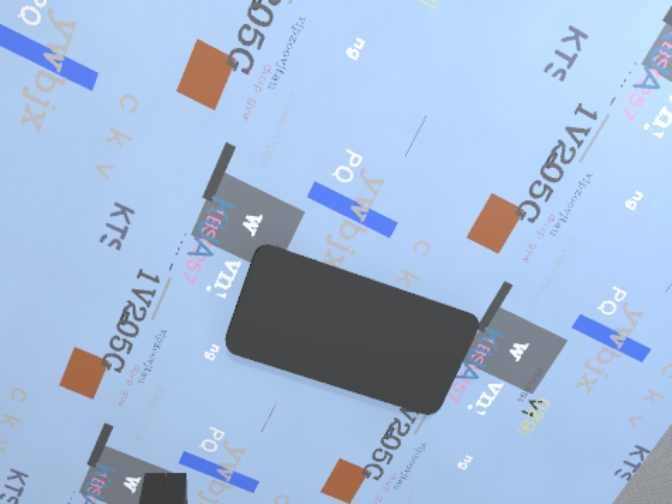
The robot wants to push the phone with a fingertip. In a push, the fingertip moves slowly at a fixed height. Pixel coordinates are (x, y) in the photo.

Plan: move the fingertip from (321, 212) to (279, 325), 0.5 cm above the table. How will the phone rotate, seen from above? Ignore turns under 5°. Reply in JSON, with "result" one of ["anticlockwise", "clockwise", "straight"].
{"result": "anticlockwise"}
